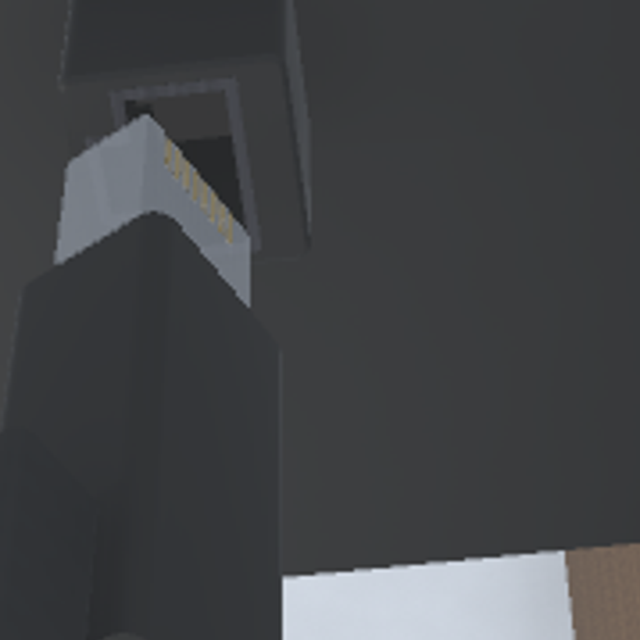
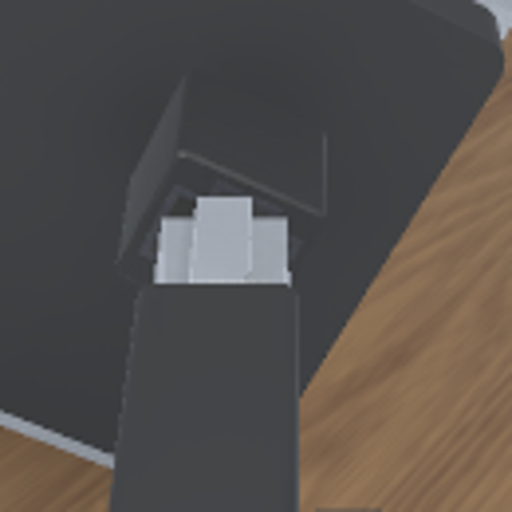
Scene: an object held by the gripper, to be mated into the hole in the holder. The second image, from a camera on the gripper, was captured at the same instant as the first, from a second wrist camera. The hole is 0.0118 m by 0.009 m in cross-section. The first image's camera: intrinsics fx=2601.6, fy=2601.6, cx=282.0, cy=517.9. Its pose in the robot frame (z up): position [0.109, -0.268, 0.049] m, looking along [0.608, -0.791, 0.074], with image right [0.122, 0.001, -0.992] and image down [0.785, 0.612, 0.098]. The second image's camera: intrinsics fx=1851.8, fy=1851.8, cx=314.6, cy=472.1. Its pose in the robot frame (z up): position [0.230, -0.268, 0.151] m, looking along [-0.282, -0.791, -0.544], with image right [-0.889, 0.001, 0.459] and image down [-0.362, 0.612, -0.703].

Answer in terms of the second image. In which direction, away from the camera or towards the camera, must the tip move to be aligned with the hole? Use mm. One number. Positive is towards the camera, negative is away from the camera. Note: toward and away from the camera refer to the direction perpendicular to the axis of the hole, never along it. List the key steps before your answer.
The second image: tip at [226, 248], hole at [220, 246]
The first image: tip at [160, 198], hole at [187, 172]
Let g be the gap along the axis, d the offset away from the second image's camera, and s the offset to the right in the second image
s ≈ 0.5 mm
In the second image it looks 0.1 mm out along the axis: 0.51 g + 0.86 d = 0.1
In the first image it looks 1.8 mm out along the axis: 0.5 g - 0.47 d - 0.72 s = 1.8
Solving: g = 2.8 mm, d = -1.6 mm
=> -1.6
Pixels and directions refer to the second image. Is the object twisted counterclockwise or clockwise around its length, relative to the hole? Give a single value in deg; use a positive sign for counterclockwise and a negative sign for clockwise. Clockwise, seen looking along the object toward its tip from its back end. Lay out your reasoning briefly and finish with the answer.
Across its tip, its midline runs from [164, 248] to [288, 247]
Matched to the hole, that would run from [170, 223] to [281, 272]
So it's rolled about 28° counterclockwise
=> 28
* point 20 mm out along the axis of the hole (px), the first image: [178, 337]
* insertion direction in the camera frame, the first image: [0.00, -0.61, 0.79]
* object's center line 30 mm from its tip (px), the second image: [212, 439]
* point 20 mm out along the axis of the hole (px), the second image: [211, 365]
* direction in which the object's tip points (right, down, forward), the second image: [0.00, -0.61, 0.79]
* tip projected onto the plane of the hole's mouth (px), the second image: [227, 232]
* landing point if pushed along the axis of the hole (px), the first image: [161, 176]
